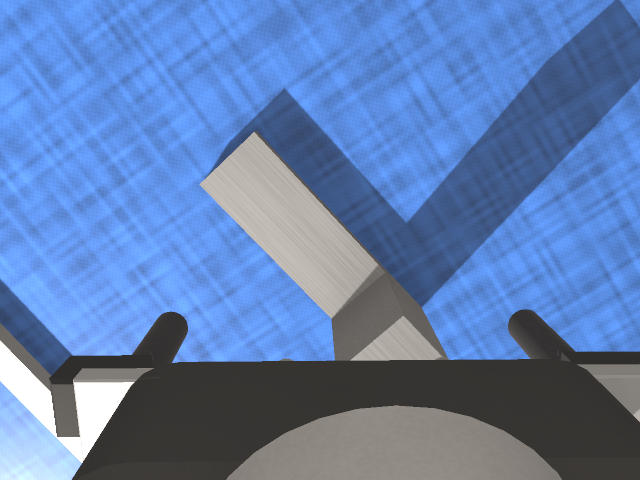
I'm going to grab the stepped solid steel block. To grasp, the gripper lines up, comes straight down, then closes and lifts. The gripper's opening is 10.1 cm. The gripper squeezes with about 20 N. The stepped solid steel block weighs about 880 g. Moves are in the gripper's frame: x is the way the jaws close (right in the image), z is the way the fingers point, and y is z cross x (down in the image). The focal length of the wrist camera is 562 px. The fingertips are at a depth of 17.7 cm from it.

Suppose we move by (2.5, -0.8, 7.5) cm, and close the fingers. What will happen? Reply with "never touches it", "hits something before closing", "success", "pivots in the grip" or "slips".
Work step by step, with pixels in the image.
Open fingertips: (279, 242) and (507, 240)
Their height above the table: 3.4 cm
Way in: clear.
Between the pads: nothing. They close 1.6 cm to the side of it.
Answer: never touches it

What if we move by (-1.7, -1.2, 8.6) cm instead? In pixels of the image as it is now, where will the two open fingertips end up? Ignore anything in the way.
(189, 228) and (409, 227)

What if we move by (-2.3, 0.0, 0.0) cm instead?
(114, 327) and (435, 325)

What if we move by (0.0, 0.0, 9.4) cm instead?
(230, 249) and (441, 248)

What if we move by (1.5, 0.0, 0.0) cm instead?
(234, 326) and (553, 324)

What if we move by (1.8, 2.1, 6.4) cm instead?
(263, 313) and (495, 311)

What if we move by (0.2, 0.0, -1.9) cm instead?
(179, 354) and (537, 351)
